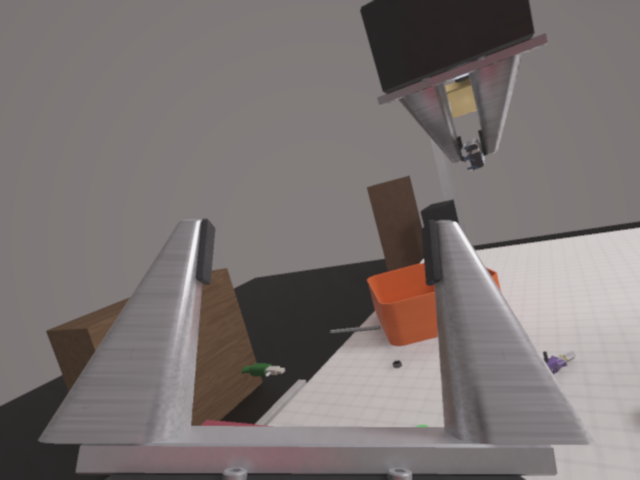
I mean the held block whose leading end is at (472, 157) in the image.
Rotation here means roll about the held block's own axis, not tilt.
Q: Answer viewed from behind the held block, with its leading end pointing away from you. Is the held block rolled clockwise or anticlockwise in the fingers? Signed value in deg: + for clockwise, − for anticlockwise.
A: 6
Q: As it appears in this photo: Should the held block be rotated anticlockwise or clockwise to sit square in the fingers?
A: Clockwise
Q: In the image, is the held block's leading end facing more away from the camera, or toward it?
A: Toward
